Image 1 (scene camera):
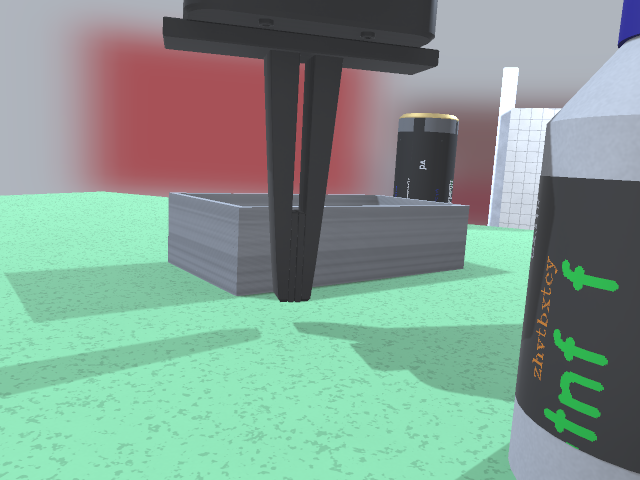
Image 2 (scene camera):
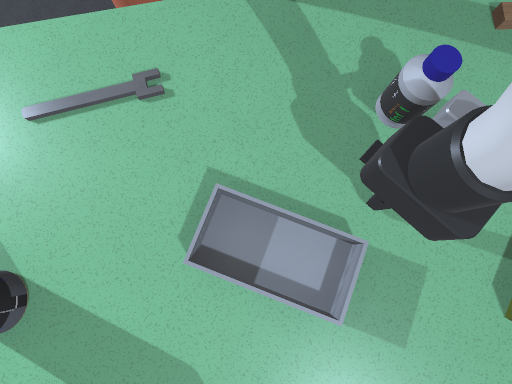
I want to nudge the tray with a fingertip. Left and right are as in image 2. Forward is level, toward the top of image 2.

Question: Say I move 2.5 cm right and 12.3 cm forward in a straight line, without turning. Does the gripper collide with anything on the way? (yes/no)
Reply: yes
